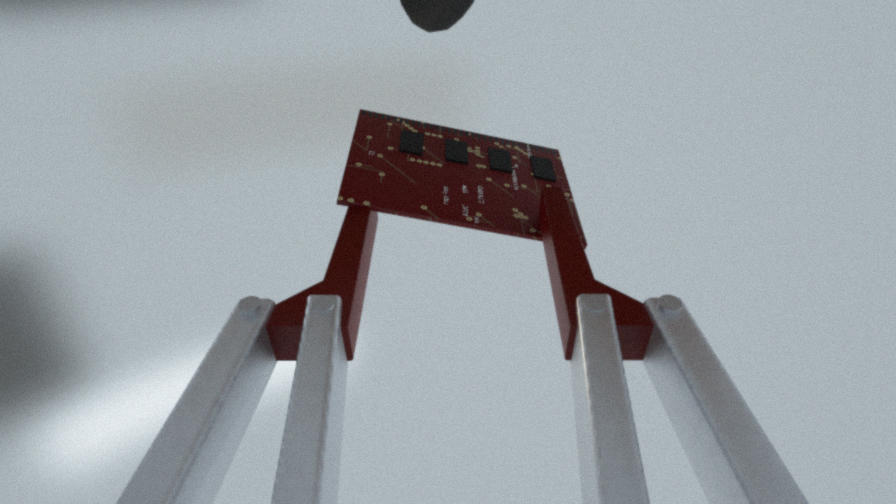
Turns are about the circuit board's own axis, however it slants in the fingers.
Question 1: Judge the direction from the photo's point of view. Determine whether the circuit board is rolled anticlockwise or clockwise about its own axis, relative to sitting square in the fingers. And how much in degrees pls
clockwise, 14 degrees
